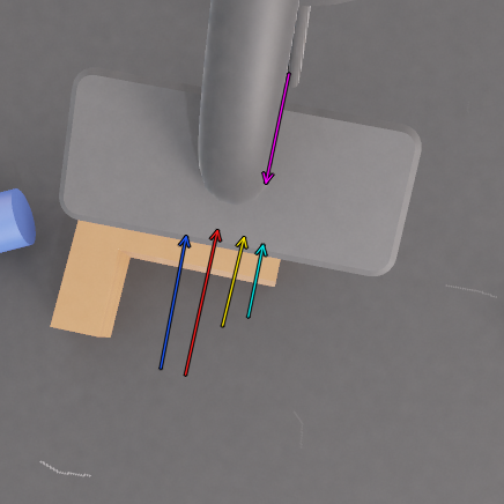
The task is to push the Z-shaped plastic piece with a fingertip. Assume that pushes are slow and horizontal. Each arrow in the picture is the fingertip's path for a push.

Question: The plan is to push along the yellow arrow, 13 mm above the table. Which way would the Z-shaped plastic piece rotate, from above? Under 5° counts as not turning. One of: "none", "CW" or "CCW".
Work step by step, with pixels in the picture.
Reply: The push goes from [222, 325] to [244, 237].
In the picture, it goes mostly up.
The center of mass is at [182, 242].
The push's line passes right of the center of mass.
Pushing up, right of the center of mass, turns it counterclockwise.
Answer: CCW
